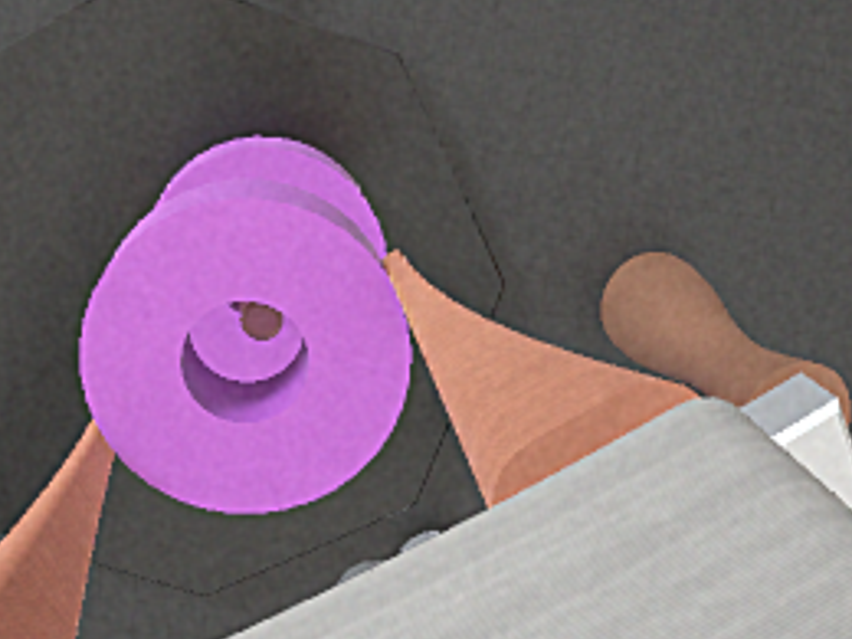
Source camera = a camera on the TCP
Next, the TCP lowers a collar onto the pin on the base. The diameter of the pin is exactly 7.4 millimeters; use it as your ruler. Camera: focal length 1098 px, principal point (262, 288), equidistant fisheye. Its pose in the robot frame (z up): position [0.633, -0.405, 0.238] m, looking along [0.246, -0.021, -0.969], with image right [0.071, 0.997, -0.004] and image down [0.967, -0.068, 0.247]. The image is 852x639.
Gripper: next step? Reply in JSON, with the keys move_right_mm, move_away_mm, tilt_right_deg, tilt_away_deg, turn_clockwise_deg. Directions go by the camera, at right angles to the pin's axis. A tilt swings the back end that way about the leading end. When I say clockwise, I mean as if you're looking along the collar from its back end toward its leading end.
{"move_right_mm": 2.4, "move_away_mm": -0.6, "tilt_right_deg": 0, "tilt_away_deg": 0, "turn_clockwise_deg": 0}

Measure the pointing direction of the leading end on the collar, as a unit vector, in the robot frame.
[0.00, 0.00, -1.00]

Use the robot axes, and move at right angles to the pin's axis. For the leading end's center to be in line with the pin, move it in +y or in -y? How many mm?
+y, 2 mm

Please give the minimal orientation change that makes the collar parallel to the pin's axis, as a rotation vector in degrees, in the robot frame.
[0, 0, 0]

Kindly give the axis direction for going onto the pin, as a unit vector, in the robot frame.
[0.00, 0.00, -1.00]
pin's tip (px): (261, 321)
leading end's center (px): (247, 326)
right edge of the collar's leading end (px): (395, 332)
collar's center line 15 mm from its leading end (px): (245, 354)
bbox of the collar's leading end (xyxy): [98, 178, 395, 464]
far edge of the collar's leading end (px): (242, 464)
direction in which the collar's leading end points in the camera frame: [0.00, -0.25, 0.97]
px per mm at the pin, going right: 6.0
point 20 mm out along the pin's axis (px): (261, 358)
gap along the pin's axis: 1 mm
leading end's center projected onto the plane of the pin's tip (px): (247, 324)
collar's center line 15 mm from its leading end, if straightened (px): (245, 354)
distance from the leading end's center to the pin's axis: 2 mm
